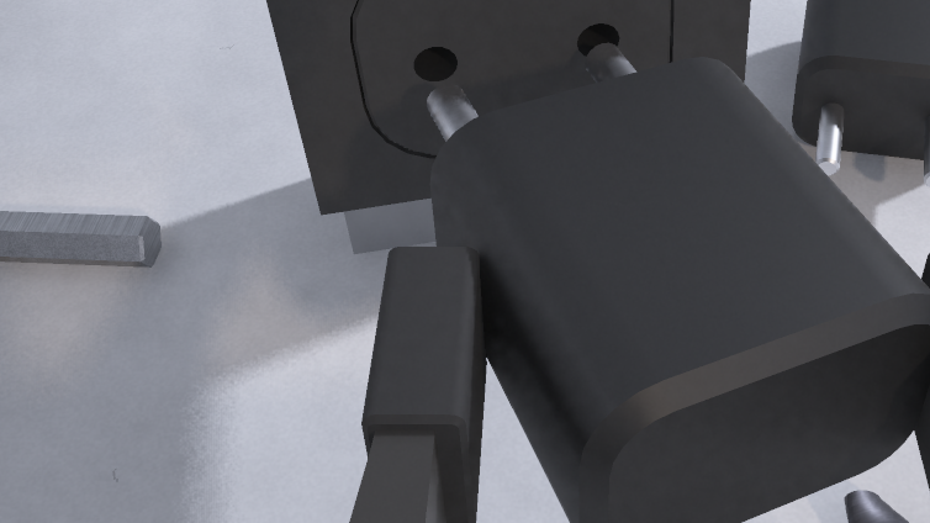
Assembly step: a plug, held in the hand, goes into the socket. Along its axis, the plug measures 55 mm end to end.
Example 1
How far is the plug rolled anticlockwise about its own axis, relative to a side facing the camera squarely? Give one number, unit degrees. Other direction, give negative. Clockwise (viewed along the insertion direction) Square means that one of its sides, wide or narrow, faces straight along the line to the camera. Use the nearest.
-26
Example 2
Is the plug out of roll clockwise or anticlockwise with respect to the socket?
Clockwise
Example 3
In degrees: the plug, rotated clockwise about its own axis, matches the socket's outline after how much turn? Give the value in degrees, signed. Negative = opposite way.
-3
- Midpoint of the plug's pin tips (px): (523, 76)
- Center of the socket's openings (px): (517, 52)
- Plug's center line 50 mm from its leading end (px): (747, 404)
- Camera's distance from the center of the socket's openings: 14.1 cm
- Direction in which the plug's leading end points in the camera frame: [-0.41, -0.60, 0.69]
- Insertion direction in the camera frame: [-0.18, -0.67, 0.72]
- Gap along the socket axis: 4.6 mm
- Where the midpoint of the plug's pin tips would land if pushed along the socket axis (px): (517, 51)
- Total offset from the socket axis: 0.1 mm
